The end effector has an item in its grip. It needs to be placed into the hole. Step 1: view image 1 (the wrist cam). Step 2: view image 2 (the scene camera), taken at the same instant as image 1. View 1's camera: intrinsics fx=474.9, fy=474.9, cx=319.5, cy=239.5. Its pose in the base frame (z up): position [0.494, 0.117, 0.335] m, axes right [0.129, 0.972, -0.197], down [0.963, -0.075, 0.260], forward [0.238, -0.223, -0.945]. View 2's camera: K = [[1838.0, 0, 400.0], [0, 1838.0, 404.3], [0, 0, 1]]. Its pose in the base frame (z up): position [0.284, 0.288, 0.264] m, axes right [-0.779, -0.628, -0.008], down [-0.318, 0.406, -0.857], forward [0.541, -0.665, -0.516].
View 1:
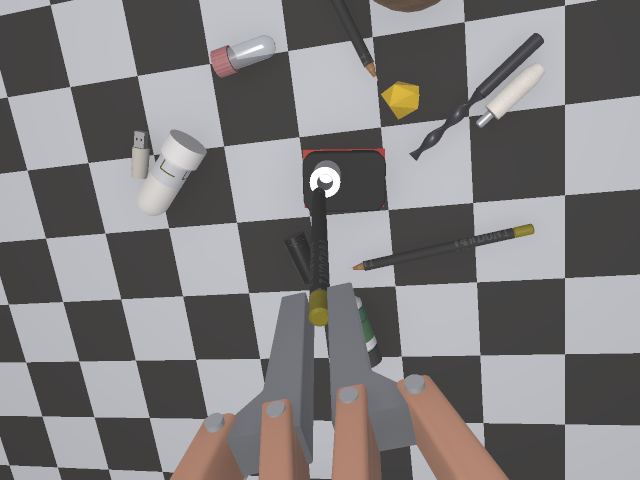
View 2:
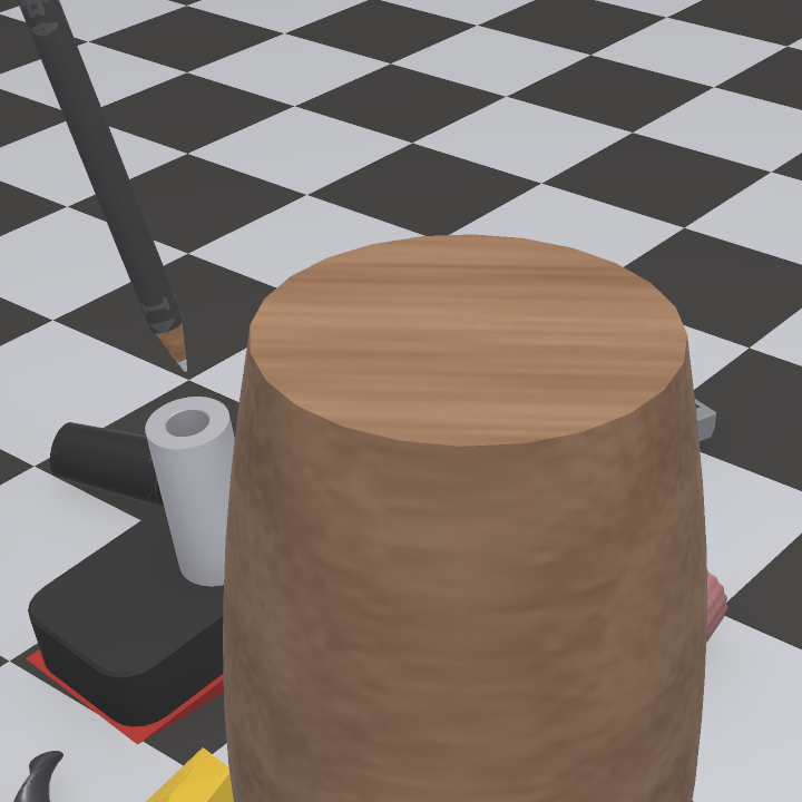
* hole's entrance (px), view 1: (324, 182)
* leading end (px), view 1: (318, 187)
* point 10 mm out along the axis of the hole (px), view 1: (324, 184)
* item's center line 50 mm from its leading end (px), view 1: (319, 221)
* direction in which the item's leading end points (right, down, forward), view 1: [0.00, -0.43, 0.90]
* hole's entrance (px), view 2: (187, 422)
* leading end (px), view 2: (185, 370)
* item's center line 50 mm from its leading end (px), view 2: (101, 158)
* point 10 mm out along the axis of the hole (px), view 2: (178, 384)
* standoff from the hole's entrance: 11.4 mm
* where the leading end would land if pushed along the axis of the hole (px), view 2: (195, 413)
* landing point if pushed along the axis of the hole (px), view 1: (319, 184)

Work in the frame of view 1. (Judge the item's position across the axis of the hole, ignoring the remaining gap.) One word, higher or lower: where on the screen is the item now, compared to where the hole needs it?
lower

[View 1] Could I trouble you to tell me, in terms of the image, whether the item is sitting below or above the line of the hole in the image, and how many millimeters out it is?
Below, 1.0 mm

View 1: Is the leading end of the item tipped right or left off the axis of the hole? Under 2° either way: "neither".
left

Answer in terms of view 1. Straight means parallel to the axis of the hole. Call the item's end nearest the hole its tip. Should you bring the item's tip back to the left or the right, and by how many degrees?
The right, 3°

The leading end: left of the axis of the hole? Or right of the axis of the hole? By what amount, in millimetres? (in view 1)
left, 3.1 mm

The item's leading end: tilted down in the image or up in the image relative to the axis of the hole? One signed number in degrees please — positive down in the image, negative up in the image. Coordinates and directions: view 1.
-10

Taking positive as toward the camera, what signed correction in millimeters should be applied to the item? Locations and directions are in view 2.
+2.4 mm

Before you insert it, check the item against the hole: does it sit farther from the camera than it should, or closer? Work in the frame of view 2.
Farther
